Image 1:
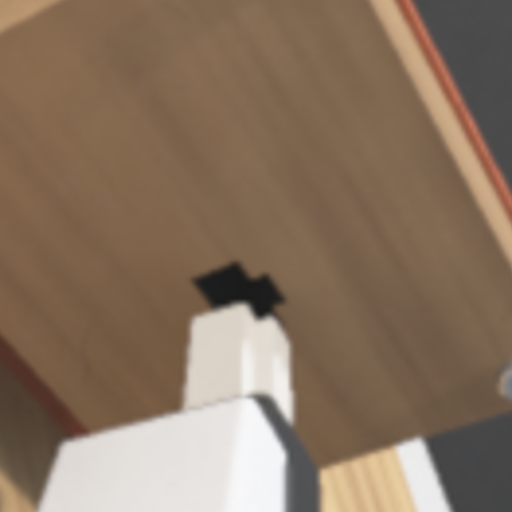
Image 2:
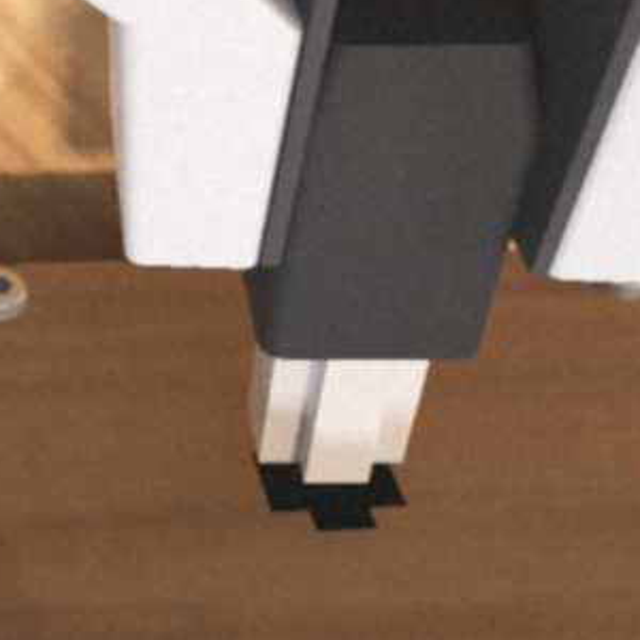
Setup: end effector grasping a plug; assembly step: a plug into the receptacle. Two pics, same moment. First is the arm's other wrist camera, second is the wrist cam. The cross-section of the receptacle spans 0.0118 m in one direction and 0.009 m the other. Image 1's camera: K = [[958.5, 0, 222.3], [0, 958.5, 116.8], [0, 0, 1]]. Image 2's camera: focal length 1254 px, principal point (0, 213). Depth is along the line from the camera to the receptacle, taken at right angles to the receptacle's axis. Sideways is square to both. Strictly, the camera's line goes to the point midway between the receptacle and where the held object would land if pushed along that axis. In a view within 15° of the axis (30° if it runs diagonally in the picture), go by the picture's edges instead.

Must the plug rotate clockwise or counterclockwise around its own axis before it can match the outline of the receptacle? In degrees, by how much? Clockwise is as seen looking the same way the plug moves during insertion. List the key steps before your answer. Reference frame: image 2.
Across its leading end, its midline runs from (252, 433) to (391, 433)
Matched to the receptacle, that would run from (254, 438) to (389, 428)
So it's rolled about 6° clockwise
Final answer: counterclockwise, 6°

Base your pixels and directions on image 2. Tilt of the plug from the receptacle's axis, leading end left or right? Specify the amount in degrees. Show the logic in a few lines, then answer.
Leading end at (322, 433)
30 mm back along its center line: (383, 135)
If it were straight, that would be at (404, 135)
The difference has a component of 19.9 px left
At about 15.0 px/mm, that's 19.9 / 15.0 = 1.3 mm
Its back end leans asin(1.3 / 30) = 2° that way, so its leading end points right
Final answer: right, 2°
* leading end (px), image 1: (238, 341)
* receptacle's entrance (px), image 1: (237, 302)
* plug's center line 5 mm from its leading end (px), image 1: (237, 374)
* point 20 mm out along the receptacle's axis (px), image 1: (227, 432)
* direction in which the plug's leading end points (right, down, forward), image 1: [0.05, -0.56, 0.83]
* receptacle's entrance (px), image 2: (327, 477)
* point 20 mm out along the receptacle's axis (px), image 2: (377, 303)
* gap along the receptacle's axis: 5.3 mm
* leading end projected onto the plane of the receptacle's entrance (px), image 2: (310, 475)
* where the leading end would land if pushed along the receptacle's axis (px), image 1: (241, 311)
